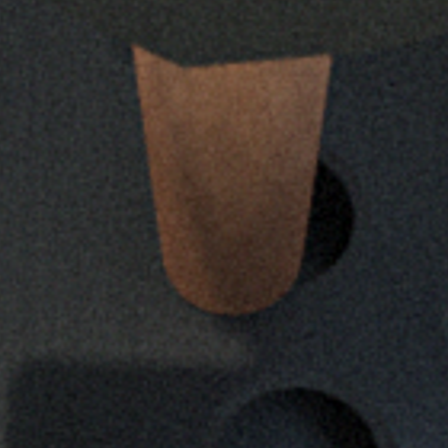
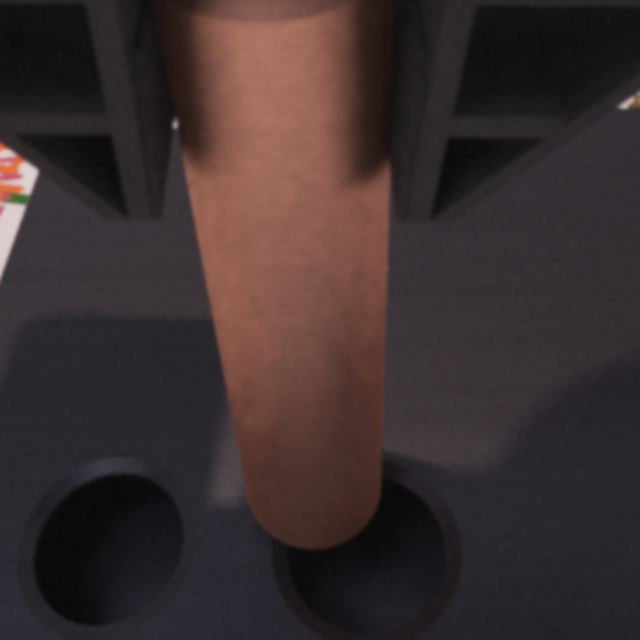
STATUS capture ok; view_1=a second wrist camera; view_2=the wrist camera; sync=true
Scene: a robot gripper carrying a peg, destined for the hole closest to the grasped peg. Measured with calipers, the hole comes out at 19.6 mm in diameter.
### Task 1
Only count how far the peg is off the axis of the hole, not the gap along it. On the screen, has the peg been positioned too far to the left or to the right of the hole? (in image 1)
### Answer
It has been positioned too far to the left.
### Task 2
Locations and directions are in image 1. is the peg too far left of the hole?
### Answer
yes
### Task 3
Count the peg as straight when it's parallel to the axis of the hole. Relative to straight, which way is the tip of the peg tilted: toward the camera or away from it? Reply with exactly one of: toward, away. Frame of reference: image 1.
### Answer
toward
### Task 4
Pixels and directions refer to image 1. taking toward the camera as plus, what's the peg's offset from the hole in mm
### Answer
+7.3 mm
